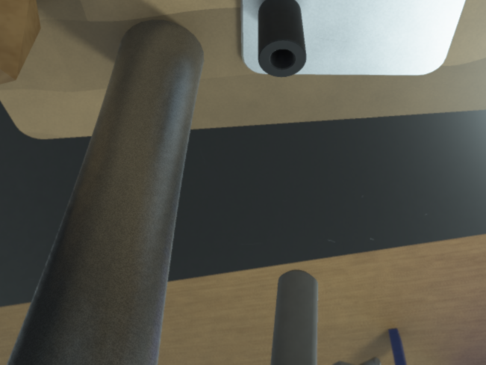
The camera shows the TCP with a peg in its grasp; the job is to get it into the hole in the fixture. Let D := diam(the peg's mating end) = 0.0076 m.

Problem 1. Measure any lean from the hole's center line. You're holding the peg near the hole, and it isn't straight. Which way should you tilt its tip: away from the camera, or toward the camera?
toward
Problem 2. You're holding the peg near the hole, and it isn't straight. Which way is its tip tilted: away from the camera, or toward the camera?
away
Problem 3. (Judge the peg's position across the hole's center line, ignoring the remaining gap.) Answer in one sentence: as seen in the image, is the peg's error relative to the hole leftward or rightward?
Its error is rightward.
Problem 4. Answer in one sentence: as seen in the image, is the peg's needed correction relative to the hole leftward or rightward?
Its needed correction is leftward.
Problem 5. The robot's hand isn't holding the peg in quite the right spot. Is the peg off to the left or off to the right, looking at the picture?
It's off to the right.
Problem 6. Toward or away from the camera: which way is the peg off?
Toward the camera
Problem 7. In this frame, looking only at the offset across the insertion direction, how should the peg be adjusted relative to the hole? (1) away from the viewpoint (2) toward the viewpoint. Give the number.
1
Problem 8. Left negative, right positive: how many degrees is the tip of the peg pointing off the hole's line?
6°
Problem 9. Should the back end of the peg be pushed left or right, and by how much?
Right, 6°
